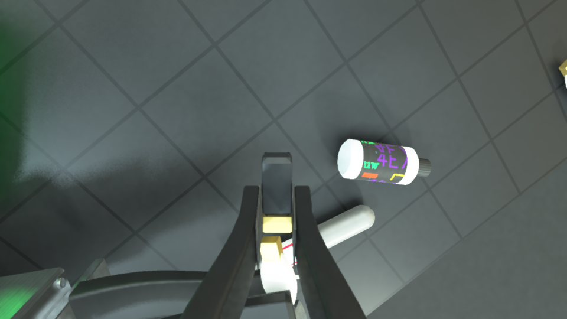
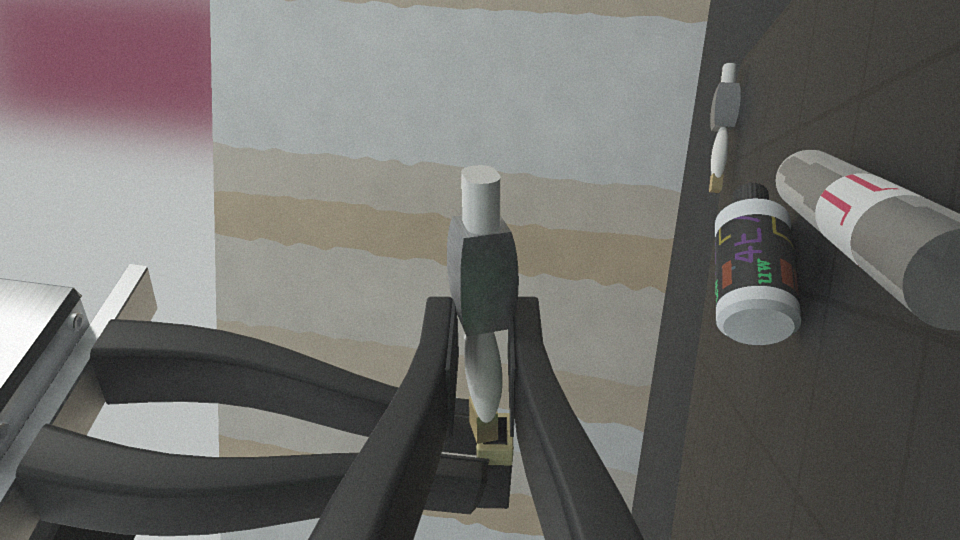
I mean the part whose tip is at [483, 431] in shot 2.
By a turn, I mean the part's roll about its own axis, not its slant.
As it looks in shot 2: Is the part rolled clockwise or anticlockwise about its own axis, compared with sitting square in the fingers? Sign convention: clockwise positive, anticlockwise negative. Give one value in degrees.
-15.9
